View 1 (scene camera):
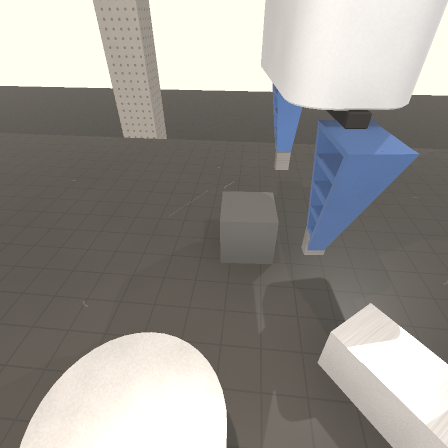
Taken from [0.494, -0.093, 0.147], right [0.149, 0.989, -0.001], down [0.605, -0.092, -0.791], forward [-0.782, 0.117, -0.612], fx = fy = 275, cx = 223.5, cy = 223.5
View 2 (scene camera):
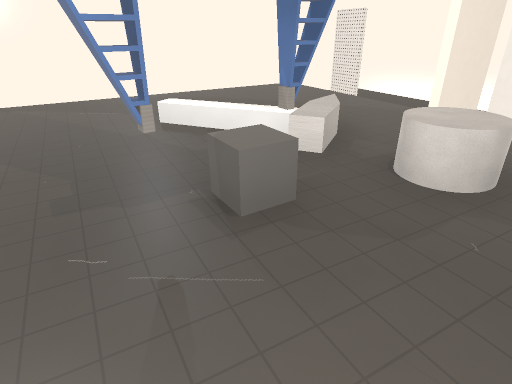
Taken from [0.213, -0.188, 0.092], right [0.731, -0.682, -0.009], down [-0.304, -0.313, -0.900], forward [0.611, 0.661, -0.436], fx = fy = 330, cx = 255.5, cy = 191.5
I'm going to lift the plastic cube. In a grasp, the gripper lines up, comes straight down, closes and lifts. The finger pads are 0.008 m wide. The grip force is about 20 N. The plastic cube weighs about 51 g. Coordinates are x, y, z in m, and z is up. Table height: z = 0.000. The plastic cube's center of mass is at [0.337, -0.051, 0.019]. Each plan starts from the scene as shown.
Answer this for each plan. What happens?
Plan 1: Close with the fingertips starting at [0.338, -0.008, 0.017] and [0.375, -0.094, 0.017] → A finger catches its edge, and pushes it aside.
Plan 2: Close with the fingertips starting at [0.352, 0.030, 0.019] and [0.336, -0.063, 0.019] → A finger hits the plastic cube on the way in.
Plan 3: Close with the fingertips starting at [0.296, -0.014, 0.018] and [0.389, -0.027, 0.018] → The fingers miss it, and close on air.
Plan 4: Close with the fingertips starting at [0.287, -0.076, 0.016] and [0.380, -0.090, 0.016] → The fingers miss it, and close on air.
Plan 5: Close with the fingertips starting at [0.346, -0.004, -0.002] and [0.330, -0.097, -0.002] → A finger hits the table on the way in.
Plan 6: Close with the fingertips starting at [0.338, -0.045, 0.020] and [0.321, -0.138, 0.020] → A finger hits the plastic cube on the way in.
